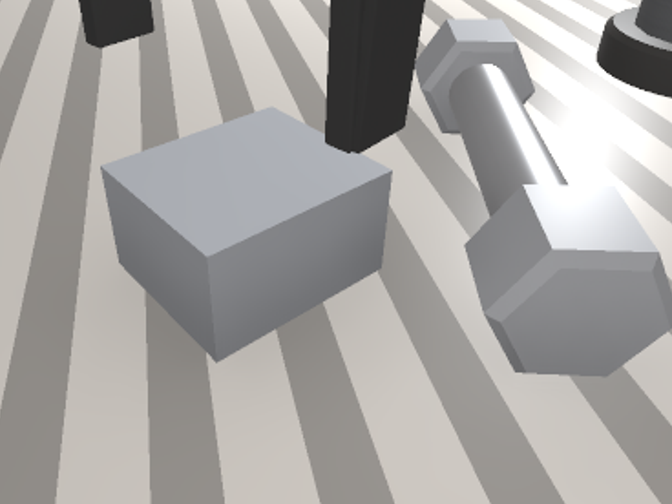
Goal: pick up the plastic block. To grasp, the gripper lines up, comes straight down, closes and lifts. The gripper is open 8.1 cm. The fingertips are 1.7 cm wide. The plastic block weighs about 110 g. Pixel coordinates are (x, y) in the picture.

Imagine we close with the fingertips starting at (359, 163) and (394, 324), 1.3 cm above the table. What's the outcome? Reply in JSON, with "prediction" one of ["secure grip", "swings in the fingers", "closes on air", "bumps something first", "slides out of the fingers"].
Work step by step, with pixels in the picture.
Way in: clear.
The fingers overlap it by 2.3 cm from their tips.
They meet a corner or a slope.
That's too steep for friction to hold.
Answer: {"prediction": "slides out of the fingers"}
